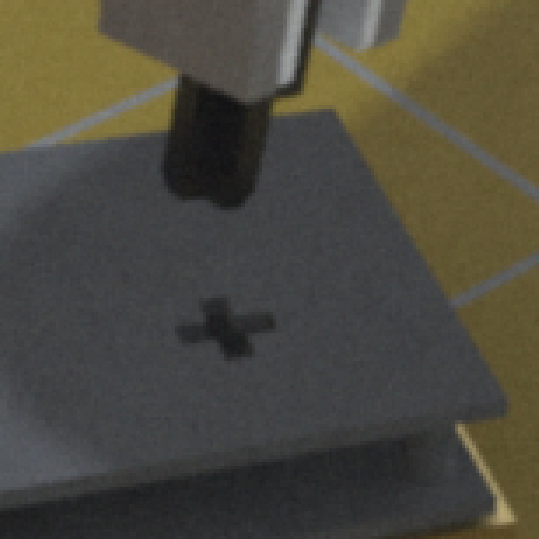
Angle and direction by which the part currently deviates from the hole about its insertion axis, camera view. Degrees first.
20° counterclockwise

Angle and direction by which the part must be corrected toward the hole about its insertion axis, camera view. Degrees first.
20° clockwise

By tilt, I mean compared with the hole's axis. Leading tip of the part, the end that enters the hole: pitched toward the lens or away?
Toward the lens

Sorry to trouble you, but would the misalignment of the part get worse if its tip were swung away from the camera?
No

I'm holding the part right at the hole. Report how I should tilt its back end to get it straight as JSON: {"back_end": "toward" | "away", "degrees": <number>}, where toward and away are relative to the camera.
{"back_end": "toward", "degrees": 11}

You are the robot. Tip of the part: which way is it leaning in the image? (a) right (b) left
b

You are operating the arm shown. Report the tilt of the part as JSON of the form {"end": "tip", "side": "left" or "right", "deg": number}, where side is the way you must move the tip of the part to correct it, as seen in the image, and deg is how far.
{"end": "tip", "side": "right", "deg": 9}

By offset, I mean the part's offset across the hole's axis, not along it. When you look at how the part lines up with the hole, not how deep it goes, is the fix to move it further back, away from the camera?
Yes

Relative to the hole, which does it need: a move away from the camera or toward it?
away

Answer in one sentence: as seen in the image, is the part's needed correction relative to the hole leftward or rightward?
Its needed correction is rightward.

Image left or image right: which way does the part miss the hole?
Image left

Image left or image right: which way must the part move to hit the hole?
Image right
